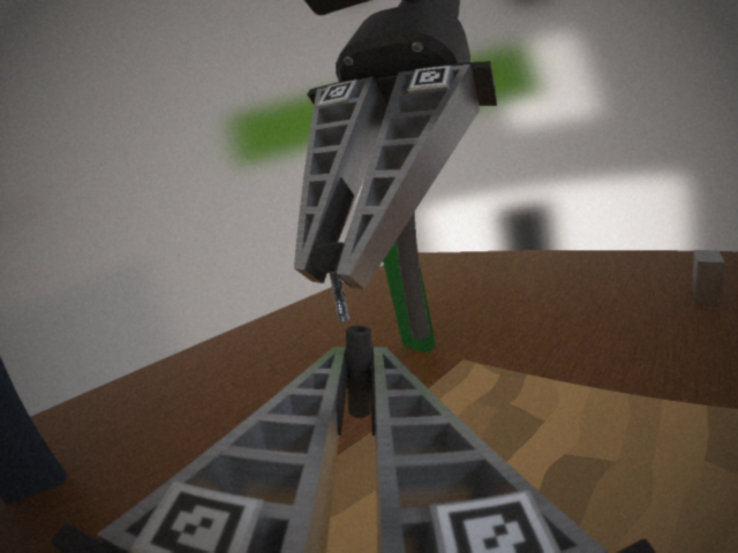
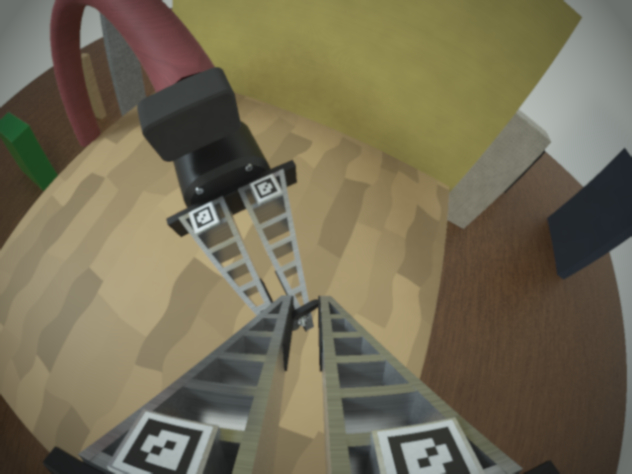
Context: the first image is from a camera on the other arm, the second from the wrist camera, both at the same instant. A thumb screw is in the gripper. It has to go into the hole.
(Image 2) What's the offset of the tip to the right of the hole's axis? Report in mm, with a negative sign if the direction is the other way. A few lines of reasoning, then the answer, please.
Tip at (302, 322), hole at (289, 319)
Gap along the axis ≈ 1.8 mm
Pushed straight in, it lands at (302, 322)
Its miss has a component of 13.2 px to the right
Scale that way ≈ 1.96 px/mm
Offset = 13.2 / 1.96 = 6.7 mm
Answer: 6.7
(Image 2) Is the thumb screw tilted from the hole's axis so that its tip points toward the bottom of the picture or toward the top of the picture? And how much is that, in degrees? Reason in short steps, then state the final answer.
Tip at (302, 322)
20 mm back along its center line: (304, 311)
If it were straight, that would be at (301, 319)
The difference has a component of 7.8 px toward the top of the picture
At about 2.27 px/mm, that's 7.8 / 2.27 = 3.4 mm
Its back end leans asin(3.4 / 20) = 10° that way, so its tip points toward the bottom of the picture
Answer: 10 deg down
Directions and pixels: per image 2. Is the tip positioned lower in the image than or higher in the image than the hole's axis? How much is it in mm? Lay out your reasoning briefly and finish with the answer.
Tip at (302, 322), hole at (289, 319)
Gap along the axis ≈ 1.8 mm
Pushed straight in, it lands at (302, 322)
Its miss has a component of 2.9 px toward the bottom of the picture
Scale that way ≈ 1.93 px/mm
Offset = 2.9 / 1.93 = 1.5 mm
Answer: 1.5 mm lower
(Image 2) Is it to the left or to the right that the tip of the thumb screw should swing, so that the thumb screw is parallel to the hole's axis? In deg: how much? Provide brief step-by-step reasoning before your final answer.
Tip at (302, 322)
20 mm back along its center line: (304, 311)
If it were straight, that would be at (301, 319)
The difference has a component of 3.6 px to the right
At about 2.31 px/mm, that's 3.6 / 2.31 = 1.6 mm
Its back end leans asin(1.6 / 20) = 5° that way, so its tip points to the left
Answer: 5 deg right
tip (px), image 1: (344, 320)
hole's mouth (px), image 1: (358, 329)
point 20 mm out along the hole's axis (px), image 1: (357, 272)
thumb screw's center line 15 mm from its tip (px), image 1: (336, 280)
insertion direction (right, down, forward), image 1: [0.00, 0.98, 0.20]
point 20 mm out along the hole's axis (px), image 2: (286, 316)
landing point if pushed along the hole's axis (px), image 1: (344, 324)
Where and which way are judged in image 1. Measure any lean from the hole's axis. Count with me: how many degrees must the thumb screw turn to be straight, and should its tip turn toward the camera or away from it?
6 degrees, toward the camera.
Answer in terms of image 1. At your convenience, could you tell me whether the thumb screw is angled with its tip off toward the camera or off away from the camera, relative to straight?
Away
